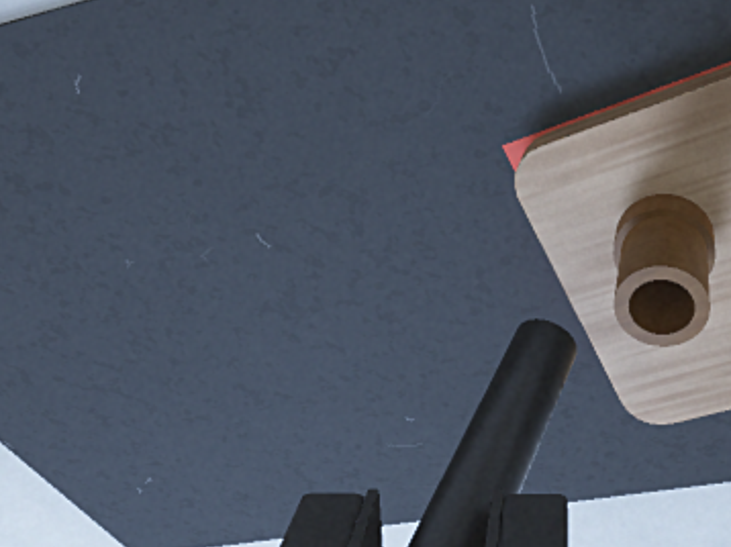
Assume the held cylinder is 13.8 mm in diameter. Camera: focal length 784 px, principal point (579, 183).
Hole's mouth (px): (661, 307)
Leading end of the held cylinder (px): (546, 342)
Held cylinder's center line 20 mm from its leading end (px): (512, 417)
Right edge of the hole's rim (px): (694, 312)
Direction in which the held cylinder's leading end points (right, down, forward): [0.30, -0.57, 0.76]
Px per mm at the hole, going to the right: 4.5
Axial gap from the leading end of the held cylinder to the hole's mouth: 13.7 mm
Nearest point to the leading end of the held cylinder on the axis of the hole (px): (659, 345)
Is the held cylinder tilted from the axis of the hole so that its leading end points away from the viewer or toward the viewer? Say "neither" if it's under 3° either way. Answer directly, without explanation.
Toward
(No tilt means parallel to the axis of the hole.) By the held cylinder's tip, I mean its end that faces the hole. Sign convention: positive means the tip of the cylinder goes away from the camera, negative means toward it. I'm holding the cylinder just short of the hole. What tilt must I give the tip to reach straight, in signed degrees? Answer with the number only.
12
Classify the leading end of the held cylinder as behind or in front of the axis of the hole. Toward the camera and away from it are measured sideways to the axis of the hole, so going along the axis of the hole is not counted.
Behind
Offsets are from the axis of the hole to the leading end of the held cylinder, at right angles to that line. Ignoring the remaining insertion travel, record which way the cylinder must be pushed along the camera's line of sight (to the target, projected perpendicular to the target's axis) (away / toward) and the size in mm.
Toward, 4.1 mm
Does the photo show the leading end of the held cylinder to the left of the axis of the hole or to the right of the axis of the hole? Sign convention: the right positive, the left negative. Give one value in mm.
-23.8
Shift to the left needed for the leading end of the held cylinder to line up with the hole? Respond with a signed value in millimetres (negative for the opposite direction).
-23.8
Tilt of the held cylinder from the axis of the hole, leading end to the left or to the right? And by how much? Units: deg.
10° right
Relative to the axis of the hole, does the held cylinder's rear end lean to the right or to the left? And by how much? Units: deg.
10° left
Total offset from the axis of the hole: 24.1 mm
